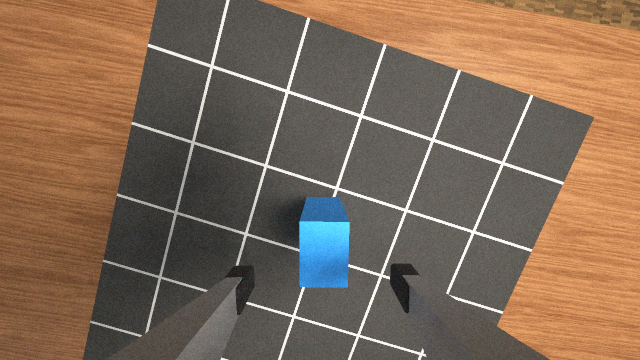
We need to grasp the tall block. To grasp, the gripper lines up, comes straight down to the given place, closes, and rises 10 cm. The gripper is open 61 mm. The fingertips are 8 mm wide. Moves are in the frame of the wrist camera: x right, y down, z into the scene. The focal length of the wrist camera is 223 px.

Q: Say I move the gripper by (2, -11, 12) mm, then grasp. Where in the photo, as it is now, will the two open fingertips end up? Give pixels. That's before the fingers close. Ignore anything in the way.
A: (264, 244) and (385, 242)

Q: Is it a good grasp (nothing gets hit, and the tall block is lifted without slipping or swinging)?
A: No.
